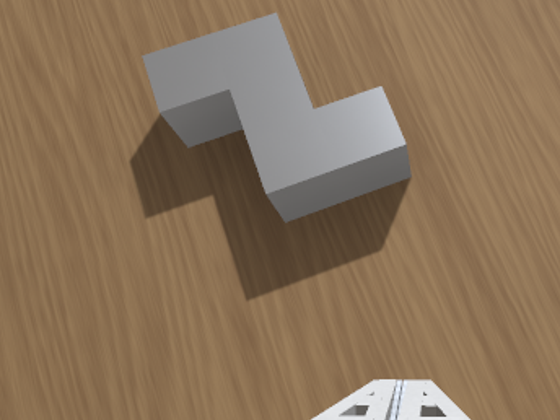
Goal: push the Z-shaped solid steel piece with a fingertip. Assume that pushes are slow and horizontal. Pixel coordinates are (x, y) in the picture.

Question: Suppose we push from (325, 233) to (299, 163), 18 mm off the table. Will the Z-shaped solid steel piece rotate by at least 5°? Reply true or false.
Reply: false
